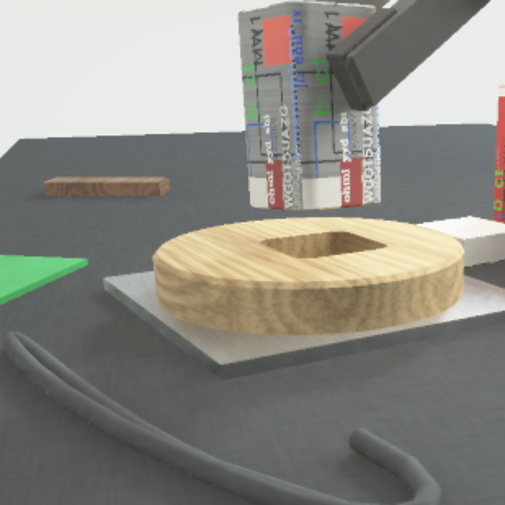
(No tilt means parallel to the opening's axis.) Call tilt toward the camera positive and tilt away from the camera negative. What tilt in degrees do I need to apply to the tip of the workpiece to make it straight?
-5°
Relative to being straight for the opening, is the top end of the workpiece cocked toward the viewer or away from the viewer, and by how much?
Away from the viewer, 5°
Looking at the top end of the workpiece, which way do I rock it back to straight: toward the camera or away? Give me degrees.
Toward the camera, 5°
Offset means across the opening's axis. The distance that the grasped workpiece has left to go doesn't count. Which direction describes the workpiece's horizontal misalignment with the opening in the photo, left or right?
Left
